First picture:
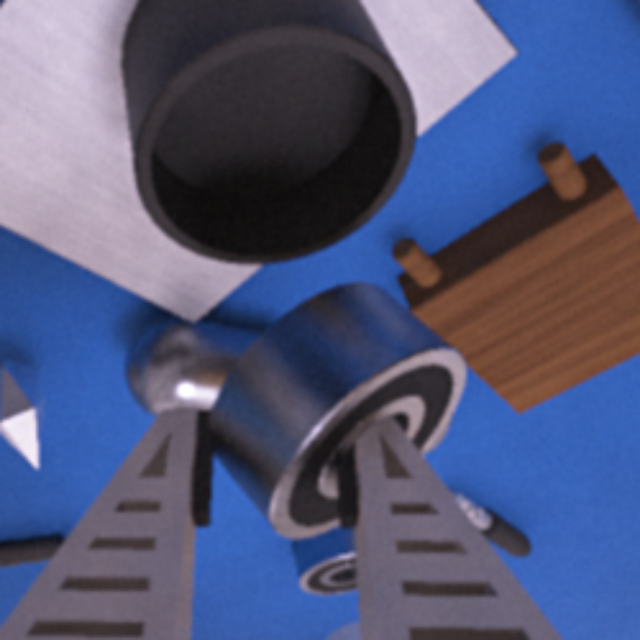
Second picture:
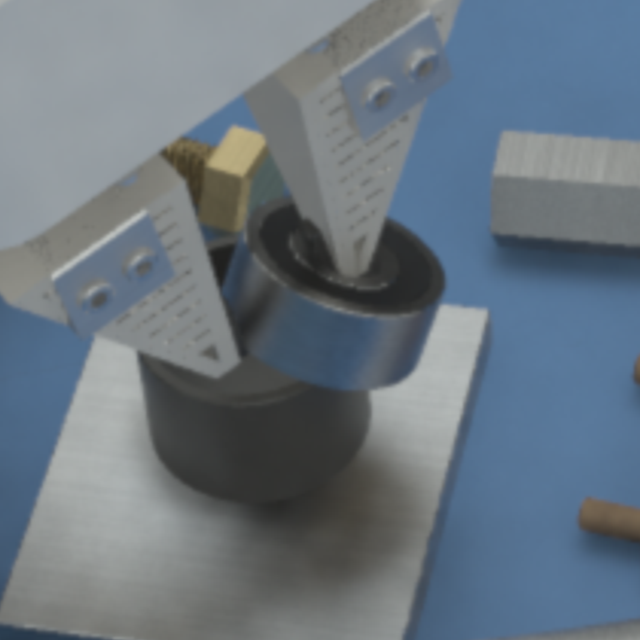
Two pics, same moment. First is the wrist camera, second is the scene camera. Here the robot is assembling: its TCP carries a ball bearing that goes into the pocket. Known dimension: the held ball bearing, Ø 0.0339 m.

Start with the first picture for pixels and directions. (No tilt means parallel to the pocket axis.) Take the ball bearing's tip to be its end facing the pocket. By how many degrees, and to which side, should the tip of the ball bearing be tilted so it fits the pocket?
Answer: 26° to the right

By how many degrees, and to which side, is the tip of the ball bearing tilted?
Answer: 26° to the left

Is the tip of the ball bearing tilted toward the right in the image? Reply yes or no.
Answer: no

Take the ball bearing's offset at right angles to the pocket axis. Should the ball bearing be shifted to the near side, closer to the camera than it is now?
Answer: Yes

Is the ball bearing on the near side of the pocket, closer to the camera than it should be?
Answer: No

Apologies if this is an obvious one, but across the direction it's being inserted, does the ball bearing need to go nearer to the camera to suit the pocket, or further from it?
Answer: nearer
